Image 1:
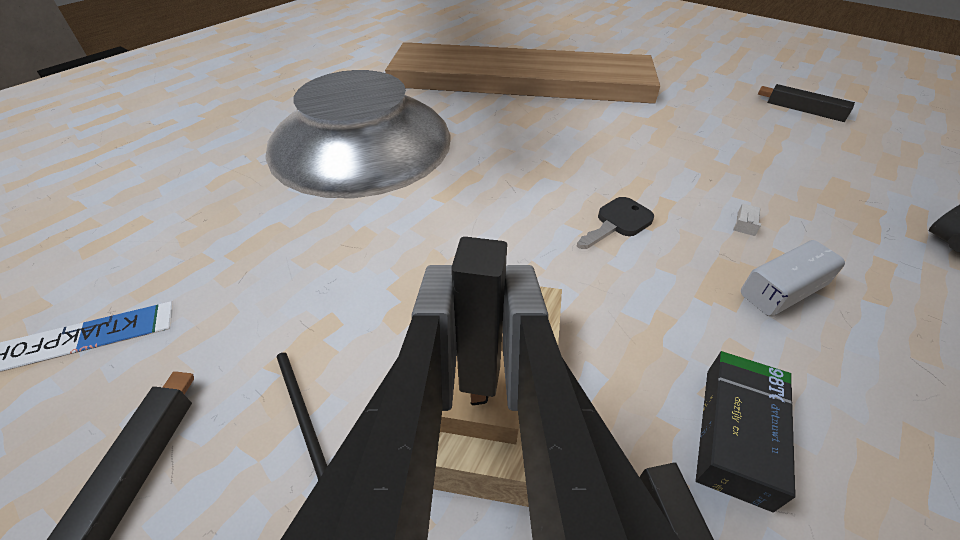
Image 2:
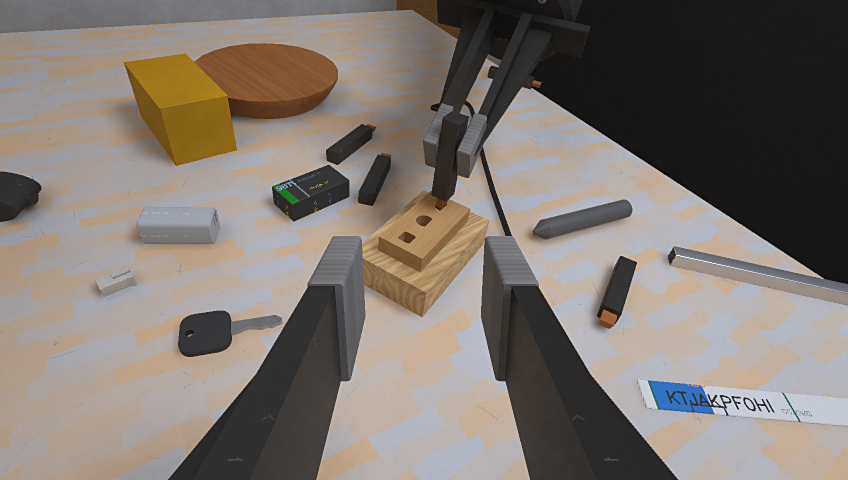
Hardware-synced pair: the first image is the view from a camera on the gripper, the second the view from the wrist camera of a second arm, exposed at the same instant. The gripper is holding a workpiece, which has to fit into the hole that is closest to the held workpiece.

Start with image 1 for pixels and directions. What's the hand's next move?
It's lined up and straight, so slide it straight in.
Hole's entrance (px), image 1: (480, 393)
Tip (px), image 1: (480, 392)
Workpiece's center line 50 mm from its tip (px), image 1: (480, 280)
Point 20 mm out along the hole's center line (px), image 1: (480, 356)
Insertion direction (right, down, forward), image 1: [0.00, 0.69, 0.72]
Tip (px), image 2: (440, 205)
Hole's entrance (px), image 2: (440, 205)
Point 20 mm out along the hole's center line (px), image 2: (445, 178)
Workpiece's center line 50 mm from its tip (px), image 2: (453, 131)
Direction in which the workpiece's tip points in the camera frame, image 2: [-0.11, 0.74, 0.67]
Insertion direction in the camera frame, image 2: [-0.11, 0.74, 0.67]
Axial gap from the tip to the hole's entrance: 0.5 mm
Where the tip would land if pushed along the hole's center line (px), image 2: (440, 206)
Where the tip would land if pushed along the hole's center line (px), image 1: (480, 393)

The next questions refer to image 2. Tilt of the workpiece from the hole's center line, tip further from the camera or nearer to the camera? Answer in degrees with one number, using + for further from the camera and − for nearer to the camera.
0
